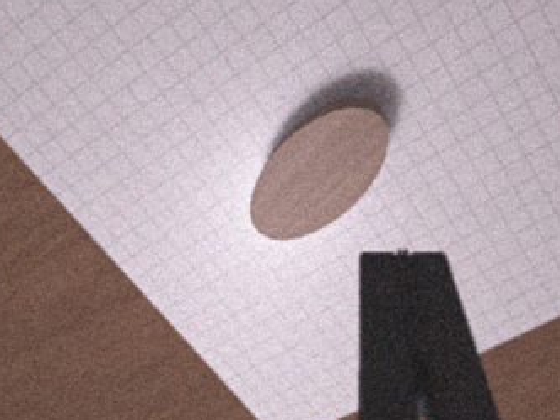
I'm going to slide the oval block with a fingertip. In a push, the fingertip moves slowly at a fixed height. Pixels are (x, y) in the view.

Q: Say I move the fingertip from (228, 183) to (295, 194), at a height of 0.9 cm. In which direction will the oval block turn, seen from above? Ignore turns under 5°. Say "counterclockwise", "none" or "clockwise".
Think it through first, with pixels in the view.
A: In the view, it goes mostly right.
The center of mass is at (318, 169). Projected to the push's height, it's at (319, 165).
The push's line passes below the center of mass.
Pushing right, below the center of mass, turns it counterclockwise.
Answer: counterclockwise
